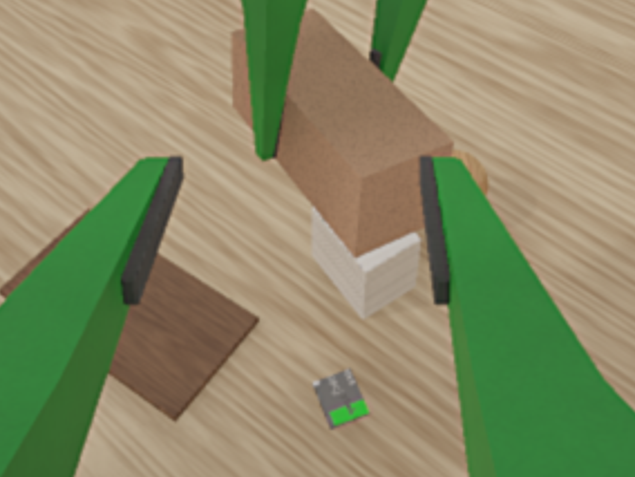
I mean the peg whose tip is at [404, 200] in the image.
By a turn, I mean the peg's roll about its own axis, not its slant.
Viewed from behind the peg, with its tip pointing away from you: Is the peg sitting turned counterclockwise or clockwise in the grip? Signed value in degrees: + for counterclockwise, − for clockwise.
-8

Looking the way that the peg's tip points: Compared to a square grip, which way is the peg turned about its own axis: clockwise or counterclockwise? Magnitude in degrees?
Clockwise, 8°

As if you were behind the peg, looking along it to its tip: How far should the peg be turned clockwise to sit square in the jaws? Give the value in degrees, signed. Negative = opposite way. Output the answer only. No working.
-8
